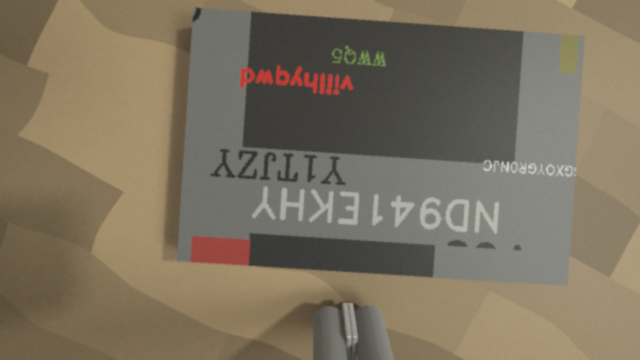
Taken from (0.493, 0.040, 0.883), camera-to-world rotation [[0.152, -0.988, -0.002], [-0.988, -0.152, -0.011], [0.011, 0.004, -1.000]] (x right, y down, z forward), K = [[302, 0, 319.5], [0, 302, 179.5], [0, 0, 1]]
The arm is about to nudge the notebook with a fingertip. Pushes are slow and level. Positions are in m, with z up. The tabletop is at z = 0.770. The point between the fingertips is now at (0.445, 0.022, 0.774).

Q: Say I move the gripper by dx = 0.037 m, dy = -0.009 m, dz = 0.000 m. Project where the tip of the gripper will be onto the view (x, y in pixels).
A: (388, 218)

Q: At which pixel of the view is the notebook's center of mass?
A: (378, 149)

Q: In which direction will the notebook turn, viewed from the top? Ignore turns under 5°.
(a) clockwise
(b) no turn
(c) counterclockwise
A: c

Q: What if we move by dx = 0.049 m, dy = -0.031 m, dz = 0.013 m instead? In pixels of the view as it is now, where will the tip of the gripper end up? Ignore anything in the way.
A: (469, 197)

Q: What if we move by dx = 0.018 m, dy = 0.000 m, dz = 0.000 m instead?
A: (354, 267)
